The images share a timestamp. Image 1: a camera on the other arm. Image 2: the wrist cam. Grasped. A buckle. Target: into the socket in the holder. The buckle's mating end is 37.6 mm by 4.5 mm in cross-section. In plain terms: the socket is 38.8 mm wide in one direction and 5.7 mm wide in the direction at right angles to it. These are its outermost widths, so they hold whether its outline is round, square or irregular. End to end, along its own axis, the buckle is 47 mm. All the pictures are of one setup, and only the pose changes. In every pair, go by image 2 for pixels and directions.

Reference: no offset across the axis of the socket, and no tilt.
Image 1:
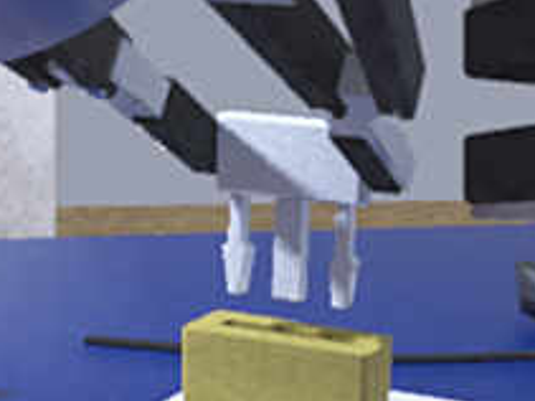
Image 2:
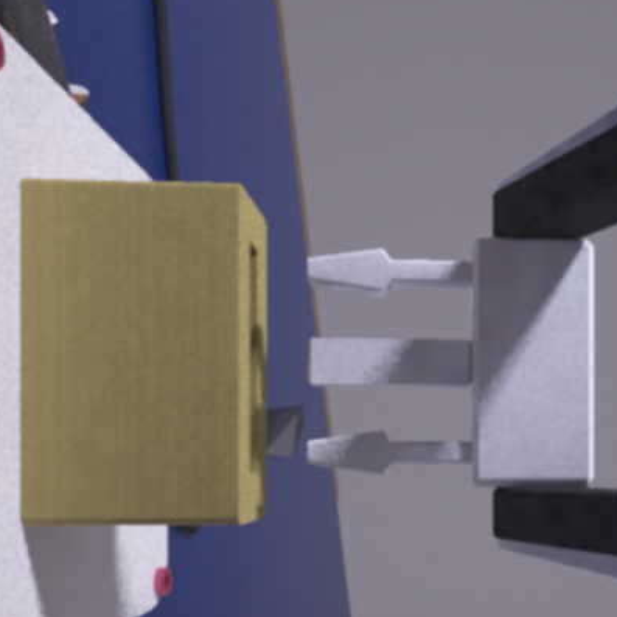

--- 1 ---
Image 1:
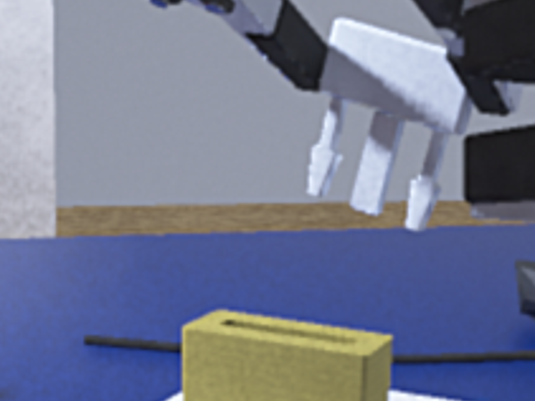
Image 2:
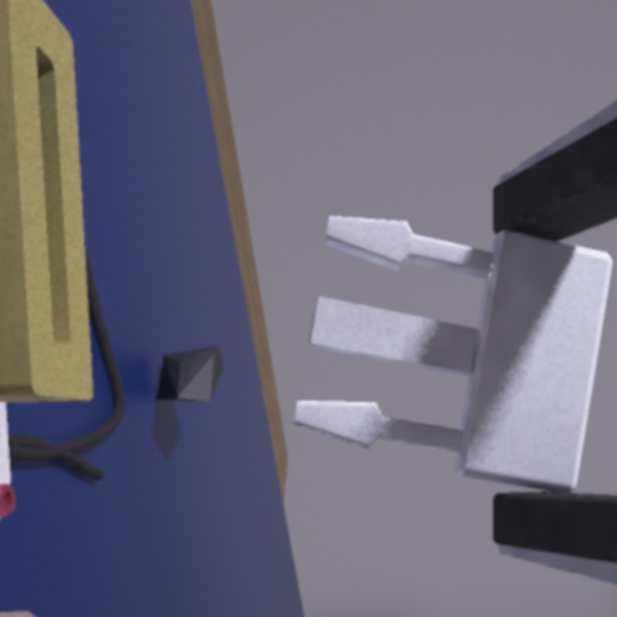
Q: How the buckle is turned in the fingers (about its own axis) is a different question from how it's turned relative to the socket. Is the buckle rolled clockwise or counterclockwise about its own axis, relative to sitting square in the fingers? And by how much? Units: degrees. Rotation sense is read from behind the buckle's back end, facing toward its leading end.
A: 0 degrees
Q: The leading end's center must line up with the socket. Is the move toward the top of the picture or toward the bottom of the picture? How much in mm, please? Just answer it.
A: up, 17 mm
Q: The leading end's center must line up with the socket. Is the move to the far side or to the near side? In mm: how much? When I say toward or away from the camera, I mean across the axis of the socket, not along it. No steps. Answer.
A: near side, 13 mm
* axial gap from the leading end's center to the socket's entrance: 32 mm
